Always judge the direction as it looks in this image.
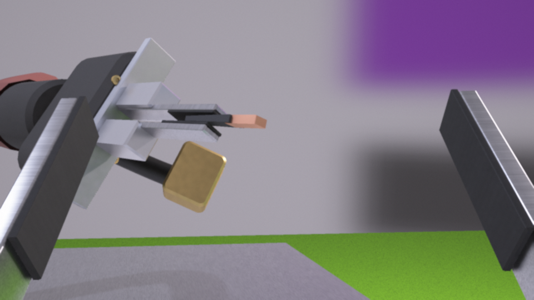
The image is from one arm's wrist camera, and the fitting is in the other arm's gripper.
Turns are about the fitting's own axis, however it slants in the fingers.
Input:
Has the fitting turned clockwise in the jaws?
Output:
no
